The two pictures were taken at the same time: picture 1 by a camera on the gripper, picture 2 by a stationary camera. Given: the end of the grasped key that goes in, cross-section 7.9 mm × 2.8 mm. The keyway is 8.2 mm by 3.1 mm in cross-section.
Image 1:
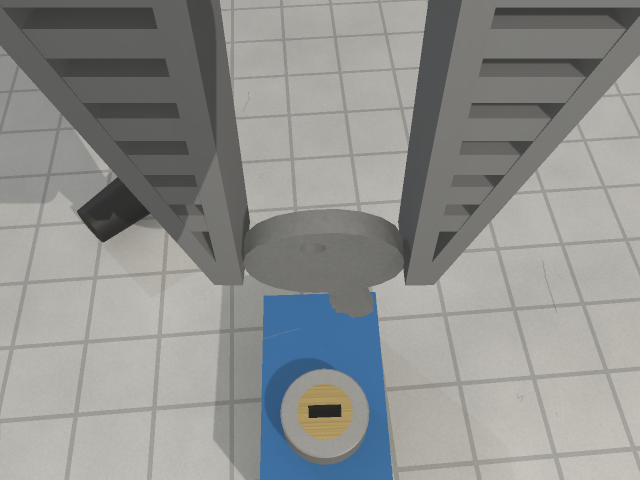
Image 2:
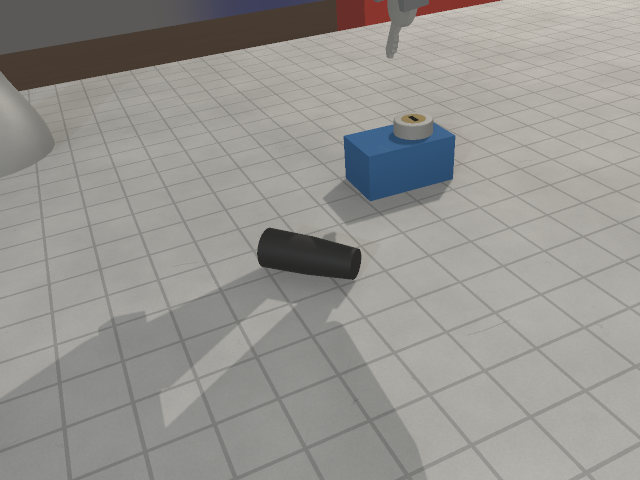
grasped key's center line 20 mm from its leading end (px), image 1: (337, 278)
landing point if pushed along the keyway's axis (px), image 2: (390, 118)
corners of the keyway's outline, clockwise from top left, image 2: (407, 116), (412, 115), (419, 120), (414, 121)
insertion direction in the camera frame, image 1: [0.00, 0.53, 0.85]
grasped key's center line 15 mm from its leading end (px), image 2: (395, 30)

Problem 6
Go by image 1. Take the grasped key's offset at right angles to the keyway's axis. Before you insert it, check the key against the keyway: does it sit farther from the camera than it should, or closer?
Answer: Farther

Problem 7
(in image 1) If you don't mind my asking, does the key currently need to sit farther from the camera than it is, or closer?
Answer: closer

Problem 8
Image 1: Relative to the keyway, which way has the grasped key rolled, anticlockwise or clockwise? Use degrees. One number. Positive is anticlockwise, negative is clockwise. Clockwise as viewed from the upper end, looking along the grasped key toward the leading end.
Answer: -2
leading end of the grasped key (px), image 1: (356, 310)
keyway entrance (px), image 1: (324, 411)
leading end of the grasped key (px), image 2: (389, 57)
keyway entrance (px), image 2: (413, 118)

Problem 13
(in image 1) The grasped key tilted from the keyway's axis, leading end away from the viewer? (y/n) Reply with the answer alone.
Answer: yes

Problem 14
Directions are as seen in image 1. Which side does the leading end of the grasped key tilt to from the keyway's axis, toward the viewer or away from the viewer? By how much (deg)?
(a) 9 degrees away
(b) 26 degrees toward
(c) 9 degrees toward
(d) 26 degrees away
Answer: a
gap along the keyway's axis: 35 mm
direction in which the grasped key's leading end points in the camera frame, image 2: [-0.13, 0.73, 0.67]
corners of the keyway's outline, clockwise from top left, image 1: (308, 405), (341, 404), (341, 416), (308, 418)

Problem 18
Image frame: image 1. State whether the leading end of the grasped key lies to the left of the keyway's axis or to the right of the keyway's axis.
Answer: right

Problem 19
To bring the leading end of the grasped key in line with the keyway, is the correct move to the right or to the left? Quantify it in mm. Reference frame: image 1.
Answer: 6 mm left
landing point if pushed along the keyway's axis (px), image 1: (350, 367)
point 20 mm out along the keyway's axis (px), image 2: (414, 83)

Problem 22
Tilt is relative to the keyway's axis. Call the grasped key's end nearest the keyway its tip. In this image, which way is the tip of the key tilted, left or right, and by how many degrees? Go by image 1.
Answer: Right, 12 degrees

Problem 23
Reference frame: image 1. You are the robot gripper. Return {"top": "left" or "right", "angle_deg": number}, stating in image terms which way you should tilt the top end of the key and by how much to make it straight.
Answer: {"top": "right", "angle_deg": 12}

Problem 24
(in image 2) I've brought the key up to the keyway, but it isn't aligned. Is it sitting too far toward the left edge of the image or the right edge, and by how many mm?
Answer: The left edge, 13 mm

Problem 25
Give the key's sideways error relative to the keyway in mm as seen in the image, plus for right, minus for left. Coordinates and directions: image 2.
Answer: -13 mm

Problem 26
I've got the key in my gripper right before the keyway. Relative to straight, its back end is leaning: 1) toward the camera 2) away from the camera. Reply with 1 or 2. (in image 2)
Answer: 1

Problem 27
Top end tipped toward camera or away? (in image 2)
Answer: toward
